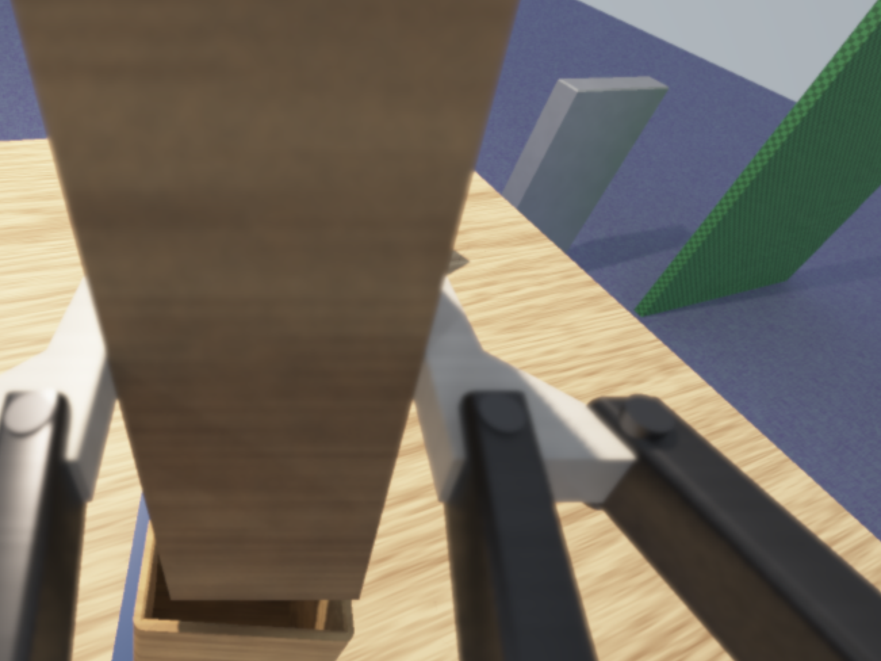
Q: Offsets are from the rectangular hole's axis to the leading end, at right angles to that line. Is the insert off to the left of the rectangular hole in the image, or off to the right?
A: It's off to the right.
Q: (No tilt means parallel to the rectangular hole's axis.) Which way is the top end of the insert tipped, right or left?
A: It's tipped left.
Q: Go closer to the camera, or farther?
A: Closer.
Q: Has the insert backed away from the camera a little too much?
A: Yes
